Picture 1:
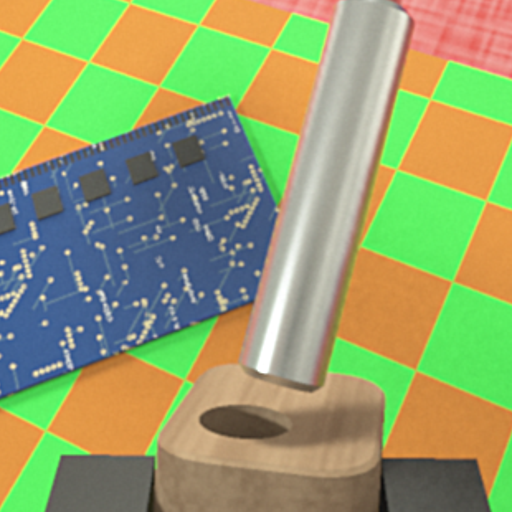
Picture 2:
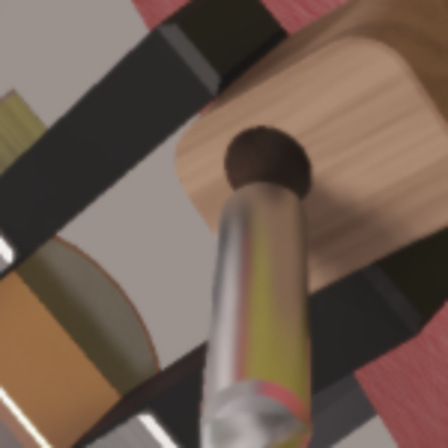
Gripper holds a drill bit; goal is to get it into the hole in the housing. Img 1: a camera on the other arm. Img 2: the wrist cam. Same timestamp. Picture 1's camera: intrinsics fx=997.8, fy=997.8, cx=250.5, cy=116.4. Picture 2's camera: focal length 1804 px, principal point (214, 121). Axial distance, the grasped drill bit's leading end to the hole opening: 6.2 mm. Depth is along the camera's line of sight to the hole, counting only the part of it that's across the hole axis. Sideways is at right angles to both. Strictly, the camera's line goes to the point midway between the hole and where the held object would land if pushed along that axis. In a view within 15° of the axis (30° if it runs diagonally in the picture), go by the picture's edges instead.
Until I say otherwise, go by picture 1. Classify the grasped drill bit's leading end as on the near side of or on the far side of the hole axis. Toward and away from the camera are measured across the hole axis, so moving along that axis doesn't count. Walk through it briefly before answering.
Picture 1: leading end at (278, 382), hole at (245, 421)
Picture 2: leading end at (263, 219), hole at (268, 169)
Let g be the gap along the axis, d the offset away from picture 1's camera, and s the offset to the right in picture 1
s ≈ 4.2 mm
In picture 1 it looks 5.1 mm out along the axis: 0.94 g + 0.35 d - 0.01 s = 5.1
In picture 2 it looks 5.5 mm out along the axis: 0.51 g - 0.85 d + 0.16 s = 5.5
Solving: g = 6.2 mm, d = -2.0 mm
So: near side
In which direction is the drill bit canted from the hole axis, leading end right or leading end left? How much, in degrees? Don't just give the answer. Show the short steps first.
Leading end at (278, 382)
50 mm back along its center line: (371, 29)
If it were straight, that would be at (300, 3)
The difference has a component of 76.8 px right
At about 7.43 px/mm, that's 76.8 / 7.43 = 10.3 mm
Its back end leans asin(10.3 / 50) = 12° that way, so its leading end points left
So: left, 12°
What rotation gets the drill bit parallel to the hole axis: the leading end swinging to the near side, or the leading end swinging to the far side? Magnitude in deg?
far side, 14°
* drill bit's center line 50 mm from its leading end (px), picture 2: (256, 418)
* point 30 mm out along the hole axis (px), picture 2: (186, 266)
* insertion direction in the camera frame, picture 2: [0.35, -0.36, 0.86]
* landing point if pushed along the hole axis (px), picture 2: (278, 200)
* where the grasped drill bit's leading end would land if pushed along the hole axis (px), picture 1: (276, 428)
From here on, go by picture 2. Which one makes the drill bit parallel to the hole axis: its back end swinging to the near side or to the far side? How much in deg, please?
far side, 11°
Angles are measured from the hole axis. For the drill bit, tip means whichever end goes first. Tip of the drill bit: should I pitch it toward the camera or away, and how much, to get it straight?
Toward, 11°
